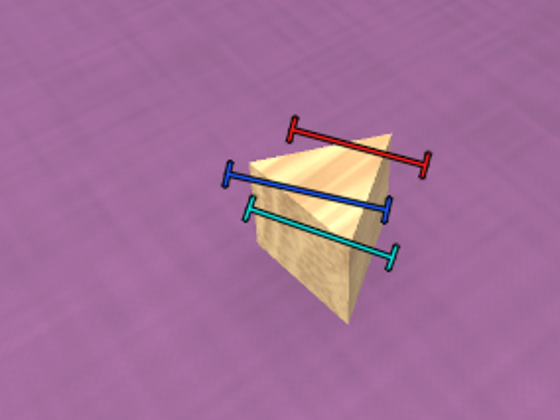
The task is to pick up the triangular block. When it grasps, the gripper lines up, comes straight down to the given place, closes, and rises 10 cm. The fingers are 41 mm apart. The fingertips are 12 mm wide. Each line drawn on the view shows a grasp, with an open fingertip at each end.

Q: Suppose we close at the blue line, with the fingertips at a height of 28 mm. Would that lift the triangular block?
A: Yes.
